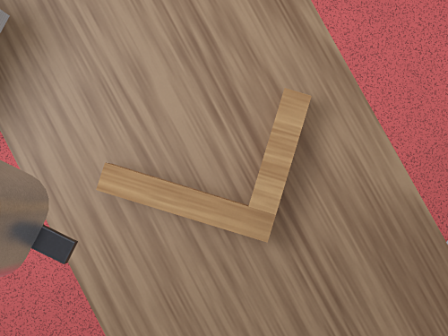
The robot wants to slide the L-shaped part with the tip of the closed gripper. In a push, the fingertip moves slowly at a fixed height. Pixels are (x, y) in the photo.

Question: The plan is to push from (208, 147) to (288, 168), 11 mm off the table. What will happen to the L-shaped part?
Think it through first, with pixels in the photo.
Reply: In the photo, it goes mostly right.
The center of mass is at (225, 181).
The push's line passes above the center of mass.
Pushing right, above the center of mass, turns it clockwise.
Answer: It slides, and turns clockwise by about 10° (seen from above).
